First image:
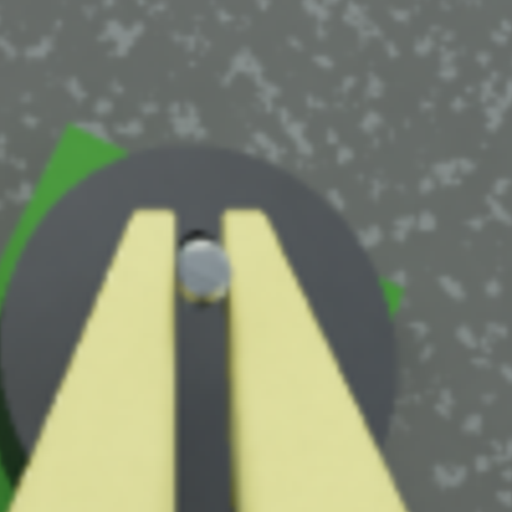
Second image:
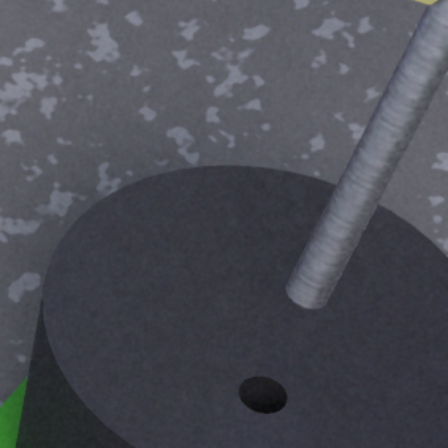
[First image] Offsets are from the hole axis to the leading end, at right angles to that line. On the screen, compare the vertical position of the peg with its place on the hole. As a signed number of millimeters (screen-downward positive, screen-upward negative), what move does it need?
-5.9 mm
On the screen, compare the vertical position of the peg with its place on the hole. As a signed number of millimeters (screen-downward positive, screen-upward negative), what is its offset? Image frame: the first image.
+5.9 mm
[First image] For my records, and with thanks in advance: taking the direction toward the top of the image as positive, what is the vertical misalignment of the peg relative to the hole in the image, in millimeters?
-5.9 mm
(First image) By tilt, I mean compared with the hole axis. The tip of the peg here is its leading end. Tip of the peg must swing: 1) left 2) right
1
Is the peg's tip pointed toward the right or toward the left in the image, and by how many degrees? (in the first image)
Toward the right, 10°
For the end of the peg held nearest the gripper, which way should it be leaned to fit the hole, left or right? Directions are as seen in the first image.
right
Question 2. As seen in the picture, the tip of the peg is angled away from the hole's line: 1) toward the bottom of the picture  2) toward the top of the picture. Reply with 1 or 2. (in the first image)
2
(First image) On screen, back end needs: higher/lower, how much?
Higher, 10°
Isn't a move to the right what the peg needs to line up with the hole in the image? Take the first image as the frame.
Yes
